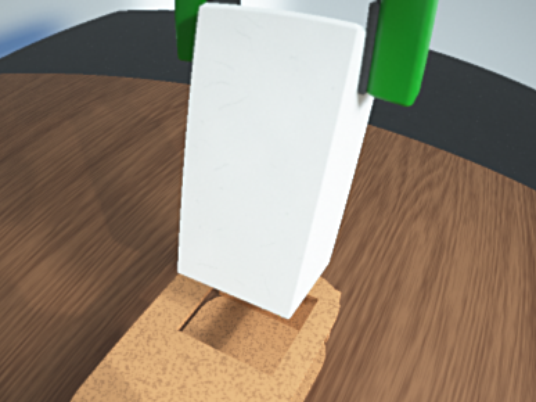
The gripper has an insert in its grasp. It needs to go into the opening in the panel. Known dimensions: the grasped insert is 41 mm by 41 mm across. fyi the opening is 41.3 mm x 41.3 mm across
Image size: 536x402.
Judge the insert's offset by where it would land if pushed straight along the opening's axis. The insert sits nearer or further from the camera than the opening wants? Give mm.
Further, 4.5 mm.
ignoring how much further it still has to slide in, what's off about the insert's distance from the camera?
it's too far
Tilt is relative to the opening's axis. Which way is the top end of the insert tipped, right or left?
It's tipped right.
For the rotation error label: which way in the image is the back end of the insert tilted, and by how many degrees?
Right, 7°
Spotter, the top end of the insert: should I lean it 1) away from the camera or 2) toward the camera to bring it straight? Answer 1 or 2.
2
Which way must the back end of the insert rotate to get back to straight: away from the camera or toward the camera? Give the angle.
Toward the camera, 12°
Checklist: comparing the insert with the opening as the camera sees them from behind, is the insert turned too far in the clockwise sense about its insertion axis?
No
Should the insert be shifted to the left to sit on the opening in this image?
Yes
